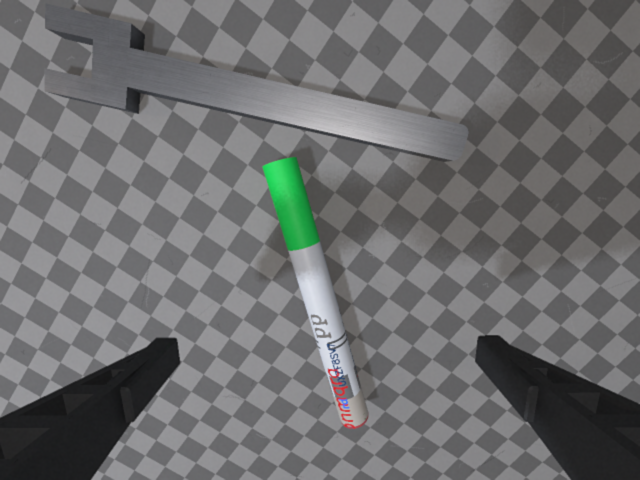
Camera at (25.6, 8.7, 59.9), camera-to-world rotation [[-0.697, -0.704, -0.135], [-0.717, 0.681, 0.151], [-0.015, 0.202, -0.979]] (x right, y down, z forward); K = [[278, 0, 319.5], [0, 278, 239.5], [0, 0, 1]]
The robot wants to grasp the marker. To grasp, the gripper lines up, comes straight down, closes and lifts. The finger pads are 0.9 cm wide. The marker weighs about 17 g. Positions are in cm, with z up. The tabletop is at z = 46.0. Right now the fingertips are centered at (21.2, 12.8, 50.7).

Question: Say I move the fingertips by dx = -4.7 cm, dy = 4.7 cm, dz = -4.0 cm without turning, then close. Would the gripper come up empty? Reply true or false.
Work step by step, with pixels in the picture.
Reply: Open fingertips: (226, 414) and (422, 414)
Their height above the table: 0.7 cm
Way in: clear.
The fingers overlap it by 0.9 cm from their tips.
Width at the pads: 1.6 cm
Once gripped, the pads press on it head-on.
Weight: about 17 g
Center of mass: (320, 300), 6.9 cm horizontally from the middle of where it's gripped
The pads can hold that.
Answer: false
